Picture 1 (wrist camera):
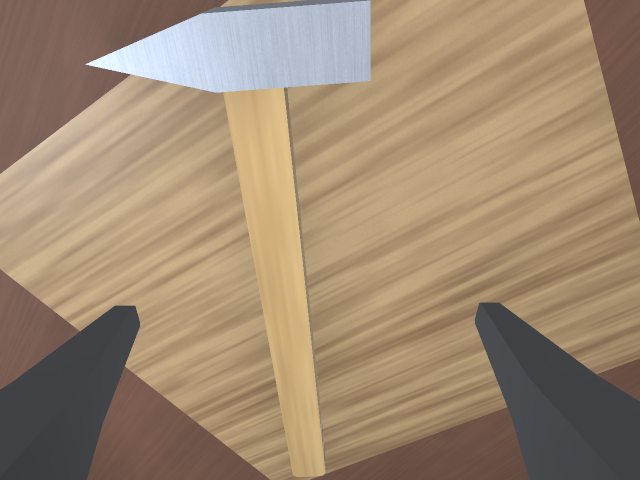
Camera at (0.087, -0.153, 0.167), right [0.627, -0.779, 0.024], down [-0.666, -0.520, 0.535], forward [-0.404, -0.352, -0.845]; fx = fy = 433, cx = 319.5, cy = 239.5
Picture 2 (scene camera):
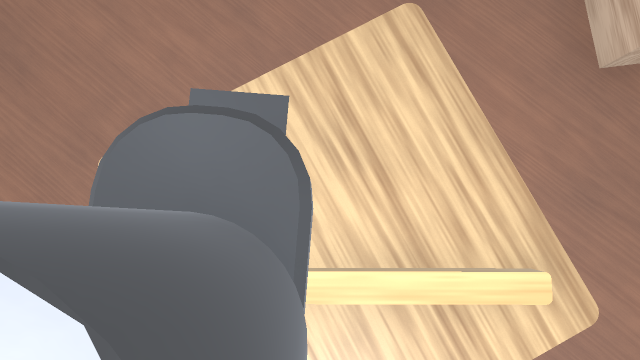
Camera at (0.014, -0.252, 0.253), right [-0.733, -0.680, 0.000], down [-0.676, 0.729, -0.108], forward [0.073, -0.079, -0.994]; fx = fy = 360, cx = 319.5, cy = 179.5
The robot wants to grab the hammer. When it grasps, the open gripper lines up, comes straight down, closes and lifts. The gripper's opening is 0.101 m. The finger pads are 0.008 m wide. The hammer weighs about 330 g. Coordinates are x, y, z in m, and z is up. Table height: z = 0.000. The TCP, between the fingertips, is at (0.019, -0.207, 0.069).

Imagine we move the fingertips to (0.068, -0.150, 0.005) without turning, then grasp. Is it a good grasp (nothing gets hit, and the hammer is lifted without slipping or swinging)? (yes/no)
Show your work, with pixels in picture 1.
Open fingertips: (109, 10) and (416, 13)
Their height above the table: 0.005 m
Way in: clear.
The fingers overlap it by 0.017 m from their tips.
They meet a corner or a slope.
That's too steep for friction to hold.
Answer: no
